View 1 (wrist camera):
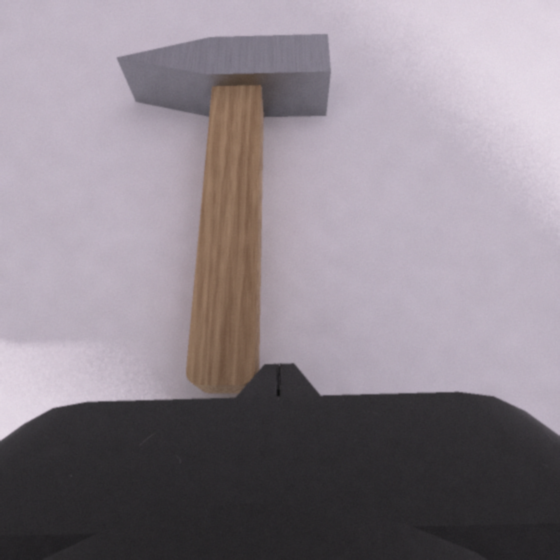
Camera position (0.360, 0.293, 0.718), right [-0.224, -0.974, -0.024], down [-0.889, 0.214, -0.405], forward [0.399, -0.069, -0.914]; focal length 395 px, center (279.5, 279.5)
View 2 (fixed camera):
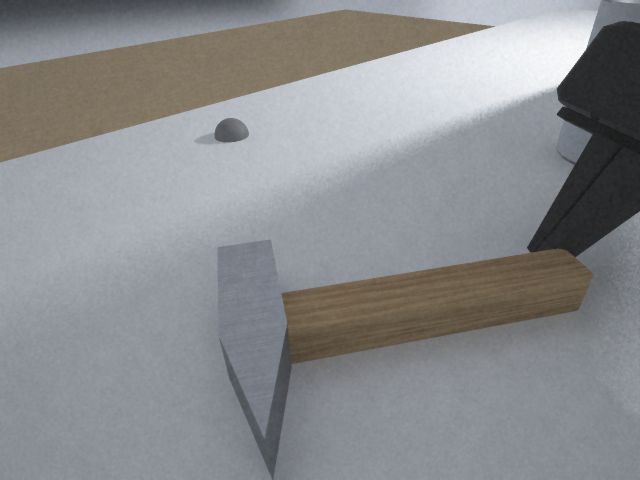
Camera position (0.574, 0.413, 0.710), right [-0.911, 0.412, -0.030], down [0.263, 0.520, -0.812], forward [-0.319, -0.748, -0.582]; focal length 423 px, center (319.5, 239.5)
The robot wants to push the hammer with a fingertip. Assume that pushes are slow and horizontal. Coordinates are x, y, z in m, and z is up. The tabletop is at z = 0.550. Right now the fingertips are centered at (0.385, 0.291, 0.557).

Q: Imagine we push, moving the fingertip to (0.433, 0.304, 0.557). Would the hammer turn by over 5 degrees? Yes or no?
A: Yes

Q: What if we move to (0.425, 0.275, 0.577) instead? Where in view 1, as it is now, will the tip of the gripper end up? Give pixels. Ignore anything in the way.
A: (294, 267)
